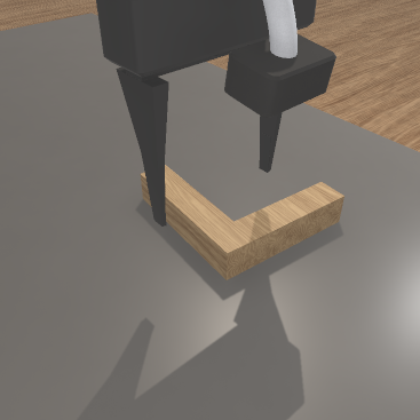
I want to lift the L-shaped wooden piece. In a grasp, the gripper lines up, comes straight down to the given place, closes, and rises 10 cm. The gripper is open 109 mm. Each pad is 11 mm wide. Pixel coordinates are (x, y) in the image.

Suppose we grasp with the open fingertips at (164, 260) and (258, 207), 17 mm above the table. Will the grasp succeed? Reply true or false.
true
